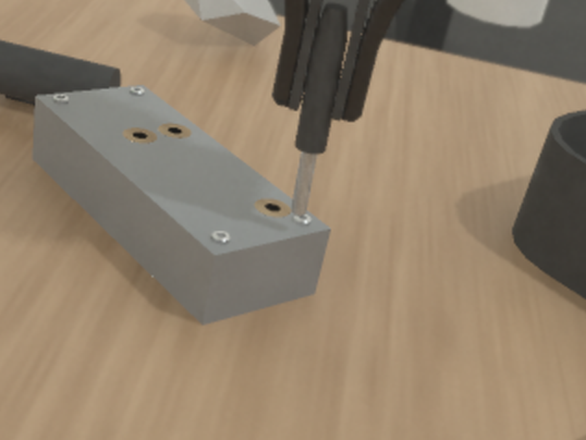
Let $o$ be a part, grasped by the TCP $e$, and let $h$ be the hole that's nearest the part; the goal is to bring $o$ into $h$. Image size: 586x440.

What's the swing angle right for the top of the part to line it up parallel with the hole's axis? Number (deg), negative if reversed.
2
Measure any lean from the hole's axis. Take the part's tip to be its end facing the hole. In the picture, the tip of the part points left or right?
right
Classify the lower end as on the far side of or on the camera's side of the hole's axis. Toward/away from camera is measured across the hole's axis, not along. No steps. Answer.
camera's side
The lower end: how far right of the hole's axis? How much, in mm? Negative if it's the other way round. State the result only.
7
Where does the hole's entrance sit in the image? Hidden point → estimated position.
(272, 207)
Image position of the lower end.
(298, 213)
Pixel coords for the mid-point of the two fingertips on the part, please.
(316, 109)
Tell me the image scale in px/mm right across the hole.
3.8
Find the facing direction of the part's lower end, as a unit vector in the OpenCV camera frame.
[-0.14, 0.81, 0.57]
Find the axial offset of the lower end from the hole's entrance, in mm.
6
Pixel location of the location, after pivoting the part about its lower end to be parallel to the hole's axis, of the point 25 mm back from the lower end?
(319, 120)
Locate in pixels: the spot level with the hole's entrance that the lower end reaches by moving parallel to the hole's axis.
(293, 232)
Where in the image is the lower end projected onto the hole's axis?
(276, 189)
